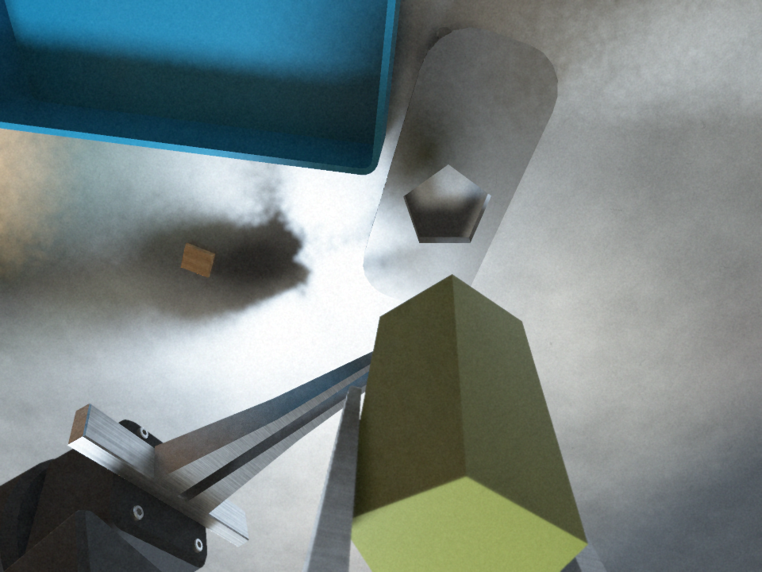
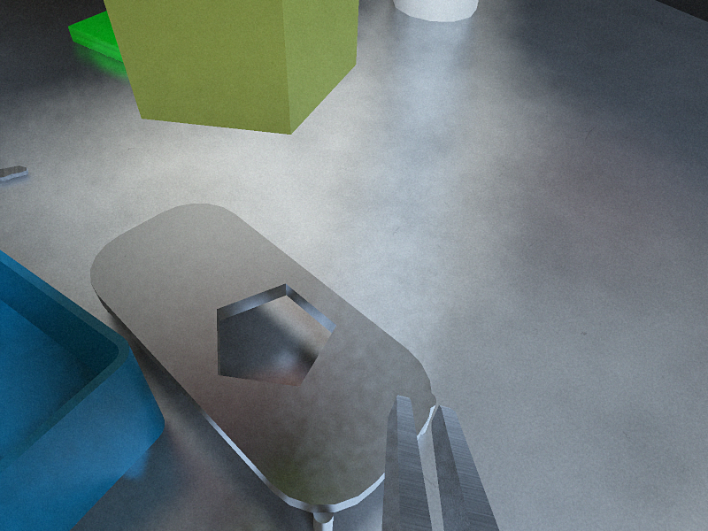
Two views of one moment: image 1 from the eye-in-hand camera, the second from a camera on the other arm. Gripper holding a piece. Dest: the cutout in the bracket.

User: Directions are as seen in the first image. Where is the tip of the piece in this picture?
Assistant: [448, 337]
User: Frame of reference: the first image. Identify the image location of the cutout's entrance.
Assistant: [446, 209]
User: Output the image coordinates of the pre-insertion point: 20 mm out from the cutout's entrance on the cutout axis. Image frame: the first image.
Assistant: [449, 228]
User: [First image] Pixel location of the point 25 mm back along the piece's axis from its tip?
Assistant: [451, 406]
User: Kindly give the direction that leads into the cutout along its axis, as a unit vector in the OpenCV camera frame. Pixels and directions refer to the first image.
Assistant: [0.07, -0.51, 0.86]
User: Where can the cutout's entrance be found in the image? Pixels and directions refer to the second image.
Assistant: [271, 333]
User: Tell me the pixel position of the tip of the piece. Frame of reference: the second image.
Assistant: [243, 71]
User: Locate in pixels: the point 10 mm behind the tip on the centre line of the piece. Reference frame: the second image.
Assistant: [235, 12]
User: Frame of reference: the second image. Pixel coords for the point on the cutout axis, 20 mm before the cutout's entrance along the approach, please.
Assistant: [267, 291]
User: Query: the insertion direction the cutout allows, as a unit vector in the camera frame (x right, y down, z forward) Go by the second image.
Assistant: [-0.05, 0.67, 0.74]
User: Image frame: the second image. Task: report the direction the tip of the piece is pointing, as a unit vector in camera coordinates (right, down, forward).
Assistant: [-0.04, 0.65, 0.76]
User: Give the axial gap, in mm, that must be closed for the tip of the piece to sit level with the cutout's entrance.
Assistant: 86 mm
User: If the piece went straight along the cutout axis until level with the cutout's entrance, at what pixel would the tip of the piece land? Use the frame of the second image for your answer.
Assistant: [273, 348]
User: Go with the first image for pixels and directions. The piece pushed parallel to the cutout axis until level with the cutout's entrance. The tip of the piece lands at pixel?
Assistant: [436, 216]
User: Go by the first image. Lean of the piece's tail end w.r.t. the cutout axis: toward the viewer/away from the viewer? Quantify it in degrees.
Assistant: 0°
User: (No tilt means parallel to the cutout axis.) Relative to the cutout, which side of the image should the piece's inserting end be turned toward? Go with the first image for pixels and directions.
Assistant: Left
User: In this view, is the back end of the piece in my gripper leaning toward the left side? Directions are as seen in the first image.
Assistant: Yes
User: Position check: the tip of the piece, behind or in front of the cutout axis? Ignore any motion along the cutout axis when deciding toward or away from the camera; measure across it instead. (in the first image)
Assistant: Behind
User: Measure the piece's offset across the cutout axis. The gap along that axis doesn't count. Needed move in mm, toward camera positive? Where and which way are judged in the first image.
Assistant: 2 mm
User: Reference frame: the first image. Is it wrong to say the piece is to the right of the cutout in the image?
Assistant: Yes
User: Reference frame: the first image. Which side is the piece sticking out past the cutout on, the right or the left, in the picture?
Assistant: left
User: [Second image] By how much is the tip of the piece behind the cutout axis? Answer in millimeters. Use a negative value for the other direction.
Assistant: -5
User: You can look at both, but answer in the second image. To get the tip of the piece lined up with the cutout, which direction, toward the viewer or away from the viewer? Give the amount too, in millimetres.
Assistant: 5 mm away
